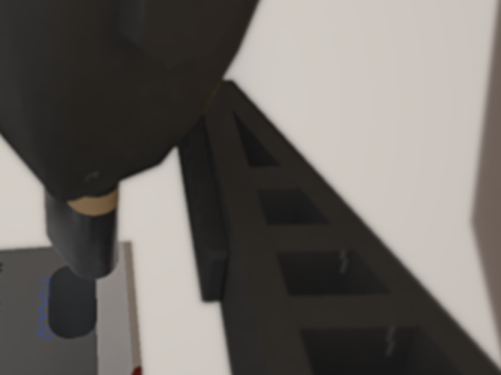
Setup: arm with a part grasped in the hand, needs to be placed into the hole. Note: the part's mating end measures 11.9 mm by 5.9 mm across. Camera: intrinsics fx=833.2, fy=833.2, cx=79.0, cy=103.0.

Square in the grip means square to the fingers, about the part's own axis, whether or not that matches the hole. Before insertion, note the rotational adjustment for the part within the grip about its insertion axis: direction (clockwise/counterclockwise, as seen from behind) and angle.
Clockwise, 30°
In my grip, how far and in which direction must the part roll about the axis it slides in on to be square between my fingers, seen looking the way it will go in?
30° clockwise
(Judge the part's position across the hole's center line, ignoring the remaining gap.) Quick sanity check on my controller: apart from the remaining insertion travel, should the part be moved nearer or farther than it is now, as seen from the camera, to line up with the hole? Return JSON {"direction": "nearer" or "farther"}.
{"direction": "farther"}
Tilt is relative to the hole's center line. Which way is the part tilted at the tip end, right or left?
Left
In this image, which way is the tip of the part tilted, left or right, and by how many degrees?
Left, 4 degrees
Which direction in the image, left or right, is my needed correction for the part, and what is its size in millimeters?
Left, 2 mm
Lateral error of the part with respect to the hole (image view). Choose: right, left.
Right
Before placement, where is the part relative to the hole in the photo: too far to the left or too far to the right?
It's too far to the right.
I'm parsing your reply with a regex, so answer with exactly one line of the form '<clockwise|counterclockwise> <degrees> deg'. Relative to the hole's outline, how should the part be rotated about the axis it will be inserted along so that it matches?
clockwise 30 deg
